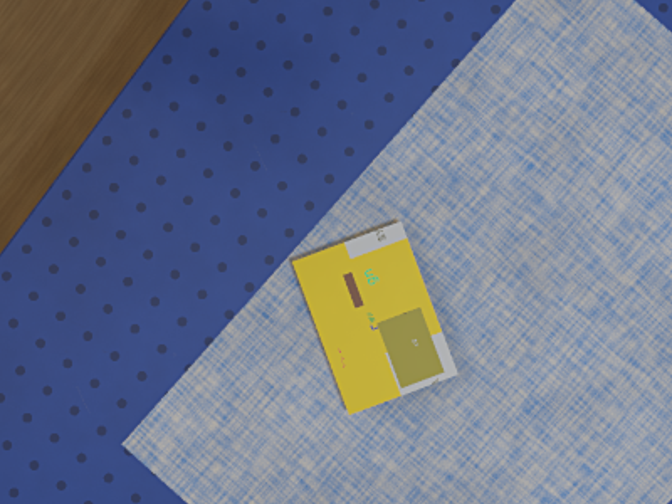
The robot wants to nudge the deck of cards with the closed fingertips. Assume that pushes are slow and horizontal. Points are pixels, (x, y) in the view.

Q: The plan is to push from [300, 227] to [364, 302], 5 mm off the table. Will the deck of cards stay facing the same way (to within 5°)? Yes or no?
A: Yes
